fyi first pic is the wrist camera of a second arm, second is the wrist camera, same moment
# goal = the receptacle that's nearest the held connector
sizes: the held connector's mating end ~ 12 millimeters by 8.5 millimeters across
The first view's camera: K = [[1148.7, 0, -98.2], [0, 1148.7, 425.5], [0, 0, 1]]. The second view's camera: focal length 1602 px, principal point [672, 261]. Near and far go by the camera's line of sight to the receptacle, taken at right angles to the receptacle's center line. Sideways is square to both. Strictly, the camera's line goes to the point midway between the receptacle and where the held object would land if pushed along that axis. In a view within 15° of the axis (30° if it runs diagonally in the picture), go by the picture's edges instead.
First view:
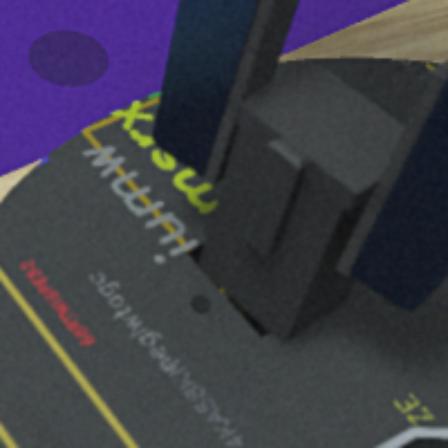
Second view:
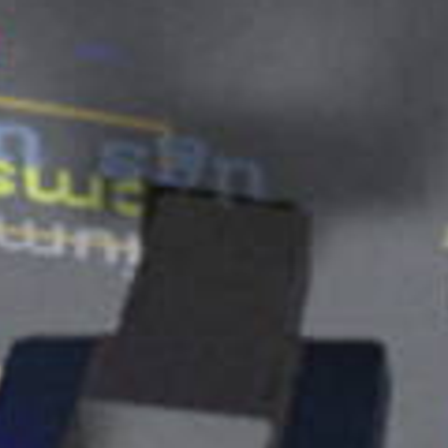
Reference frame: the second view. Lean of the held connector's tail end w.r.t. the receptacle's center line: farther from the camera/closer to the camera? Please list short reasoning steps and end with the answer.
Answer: Tip at [239, 236]
20 mm back along its center line: [183, 431]
If it were straight, that would be at [199, 429]
The difference has a component of 4.4 px farther from the camera
At about 8.12 px/mm, that's 4.4 / 8.12 = 0.5 mm
Its tail end leans asin(0.5 / 20) = 1° that way, so its tip points closer to the camera
Answer: Farther

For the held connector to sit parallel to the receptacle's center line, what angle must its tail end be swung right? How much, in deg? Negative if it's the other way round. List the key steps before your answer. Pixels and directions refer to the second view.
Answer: Tip at [239, 236]
20 mm back along its center line: [183, 431]
If it were straight, that would be at [199, 429]
The difference has a component of 15.5 px left
At about 14.01 px/mm, that's 15.5 / 14.01 = 1.1 mm
Its tail end leans asin(1.1 / 20) = 3° that way, so its tip points right
Answer: 3

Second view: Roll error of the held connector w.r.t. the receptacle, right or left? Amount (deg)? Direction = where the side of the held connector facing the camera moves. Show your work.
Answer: Across its tip, its midline runs from [165, 227] to [312, 246]
Matched to the receptacle, that would run from [165, 222] to [312, 250]
So it's rolled about 6° left
Answer: Left, 6°

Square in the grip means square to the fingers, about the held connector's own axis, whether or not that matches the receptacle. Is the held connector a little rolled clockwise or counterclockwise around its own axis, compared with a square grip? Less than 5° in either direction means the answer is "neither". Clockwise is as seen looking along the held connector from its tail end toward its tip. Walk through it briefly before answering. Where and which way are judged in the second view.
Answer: Across its tip, its midline runs from [165, 227] to [312, 246]
Square in the fingers, that would run from [166, 234] to [311, 238]
So it's rolled about 8° clockwise
Answer: Clockwise

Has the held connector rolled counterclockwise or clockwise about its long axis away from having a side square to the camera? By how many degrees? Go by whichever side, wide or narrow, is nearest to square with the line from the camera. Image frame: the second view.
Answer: Counterclockwise, 12°
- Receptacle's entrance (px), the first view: [256, 276]
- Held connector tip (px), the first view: [270, 286]
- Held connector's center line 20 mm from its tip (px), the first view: [327, 136]
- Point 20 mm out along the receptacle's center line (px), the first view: [324, 134]
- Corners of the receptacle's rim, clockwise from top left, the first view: [185, 251], [252, 219], [329, 302], [261, 338]
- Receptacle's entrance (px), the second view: [217, 228]
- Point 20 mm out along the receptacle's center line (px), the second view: [175, 420]
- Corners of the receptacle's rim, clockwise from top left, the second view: [142, 179], [297, 203], [287, 274], [139, 253]
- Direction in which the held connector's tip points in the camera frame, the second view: [0.02, -0.73, 0.68]
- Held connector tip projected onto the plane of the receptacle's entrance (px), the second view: [240, 231]
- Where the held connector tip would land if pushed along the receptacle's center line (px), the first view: [268, 289]

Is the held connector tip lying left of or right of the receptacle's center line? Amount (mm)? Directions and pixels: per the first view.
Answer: Right, 1.6 mm

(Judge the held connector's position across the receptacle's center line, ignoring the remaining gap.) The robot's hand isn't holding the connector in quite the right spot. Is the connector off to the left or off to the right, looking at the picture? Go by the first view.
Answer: It's off to the right.

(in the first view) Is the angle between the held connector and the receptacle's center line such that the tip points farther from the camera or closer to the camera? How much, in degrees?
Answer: Closer, 1°
